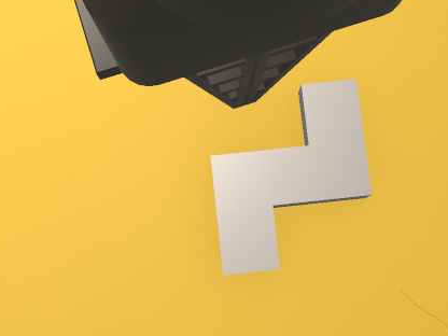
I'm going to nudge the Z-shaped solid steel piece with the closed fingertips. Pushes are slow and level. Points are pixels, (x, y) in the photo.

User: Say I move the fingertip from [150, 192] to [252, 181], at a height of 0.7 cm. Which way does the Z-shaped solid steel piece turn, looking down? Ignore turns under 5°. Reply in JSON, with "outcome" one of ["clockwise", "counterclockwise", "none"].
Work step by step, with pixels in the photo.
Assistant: In the photo, it goes mostly right.
The center of mass is at [289, 177].
The push's line passes through the center of mass.
Pushing right, through the center of mass, slides it with almost no turn.
Answer: {"outcome": "none"}
